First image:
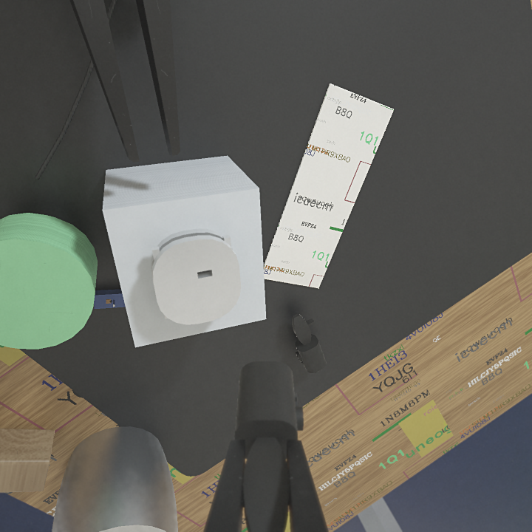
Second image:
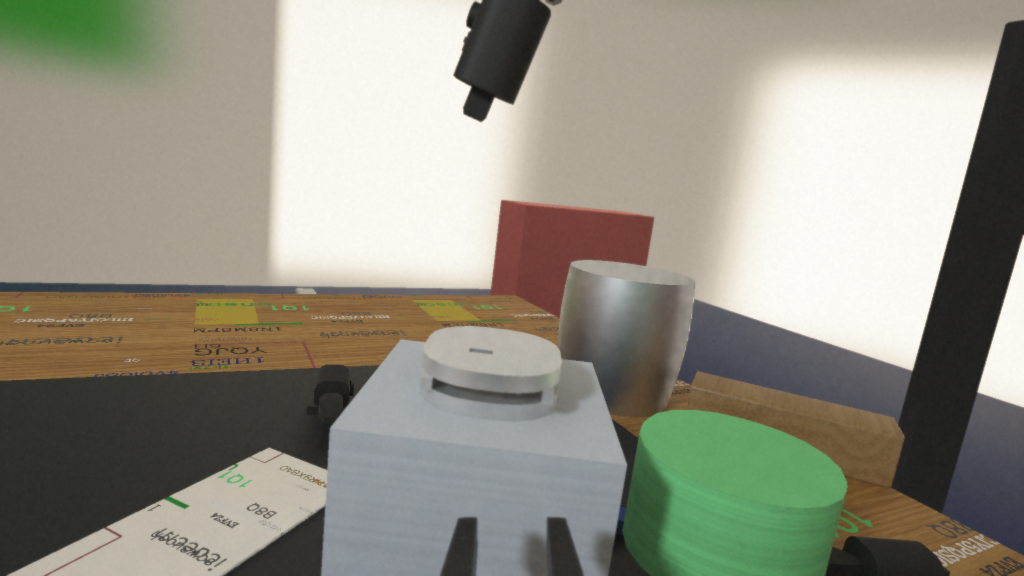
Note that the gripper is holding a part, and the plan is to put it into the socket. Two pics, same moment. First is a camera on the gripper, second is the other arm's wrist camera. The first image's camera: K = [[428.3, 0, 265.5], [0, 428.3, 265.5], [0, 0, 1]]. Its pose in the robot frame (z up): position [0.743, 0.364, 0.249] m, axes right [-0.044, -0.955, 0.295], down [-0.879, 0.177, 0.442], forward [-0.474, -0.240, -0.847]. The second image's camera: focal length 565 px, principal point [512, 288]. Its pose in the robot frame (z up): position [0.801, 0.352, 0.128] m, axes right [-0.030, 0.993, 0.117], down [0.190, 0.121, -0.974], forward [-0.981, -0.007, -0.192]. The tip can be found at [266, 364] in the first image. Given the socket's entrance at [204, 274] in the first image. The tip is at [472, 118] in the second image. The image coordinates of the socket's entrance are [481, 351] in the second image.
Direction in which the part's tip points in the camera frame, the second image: [-0.40, 0.89, 0.22]
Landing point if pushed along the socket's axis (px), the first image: [226, 278]
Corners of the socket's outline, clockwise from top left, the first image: [197, 272], [211, 269], [212, 275], [198, 278]
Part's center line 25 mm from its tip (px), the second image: [510, 25]
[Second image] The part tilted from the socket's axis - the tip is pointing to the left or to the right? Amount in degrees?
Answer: Left, 16.9°
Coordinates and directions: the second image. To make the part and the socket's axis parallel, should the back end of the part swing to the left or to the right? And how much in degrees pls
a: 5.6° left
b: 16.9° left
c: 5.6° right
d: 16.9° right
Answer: b
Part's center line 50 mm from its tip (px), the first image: [266, 505]
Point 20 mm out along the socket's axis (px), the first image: [213, 296]
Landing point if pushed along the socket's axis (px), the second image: [449, 342]
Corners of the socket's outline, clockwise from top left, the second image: [470, 348], [493, 350], [492, 354], [468, 351]
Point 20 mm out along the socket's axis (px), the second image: [488, 281]
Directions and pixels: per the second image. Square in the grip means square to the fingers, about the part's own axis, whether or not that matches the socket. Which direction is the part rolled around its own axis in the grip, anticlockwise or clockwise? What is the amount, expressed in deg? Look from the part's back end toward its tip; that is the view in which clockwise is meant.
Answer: 0.0°
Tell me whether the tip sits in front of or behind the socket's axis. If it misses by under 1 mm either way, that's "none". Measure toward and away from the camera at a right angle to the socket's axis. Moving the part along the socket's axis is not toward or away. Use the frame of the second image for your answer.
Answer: Behind
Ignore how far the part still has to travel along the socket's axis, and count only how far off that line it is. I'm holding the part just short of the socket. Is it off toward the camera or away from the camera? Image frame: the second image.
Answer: It's off away from the camera.
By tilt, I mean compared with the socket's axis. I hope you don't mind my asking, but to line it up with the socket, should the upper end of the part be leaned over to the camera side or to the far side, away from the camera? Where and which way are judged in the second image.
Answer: Far side
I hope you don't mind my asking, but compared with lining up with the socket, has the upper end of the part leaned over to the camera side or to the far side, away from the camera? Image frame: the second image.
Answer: Camera side
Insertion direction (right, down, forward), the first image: [-0.29, -0.44, 0.85]
